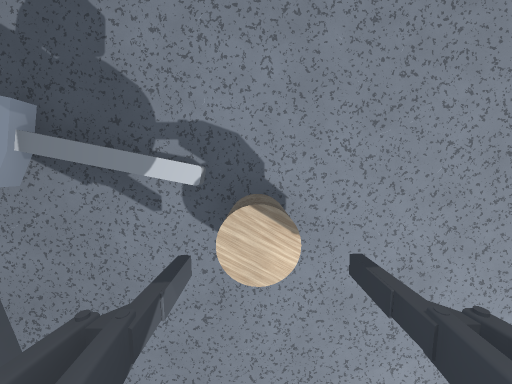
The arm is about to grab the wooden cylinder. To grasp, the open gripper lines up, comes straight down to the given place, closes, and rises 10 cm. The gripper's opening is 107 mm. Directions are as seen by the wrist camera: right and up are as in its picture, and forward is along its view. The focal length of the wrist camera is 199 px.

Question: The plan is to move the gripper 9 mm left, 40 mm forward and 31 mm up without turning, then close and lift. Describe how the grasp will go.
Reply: It's held firmly, and lifts cleanly.
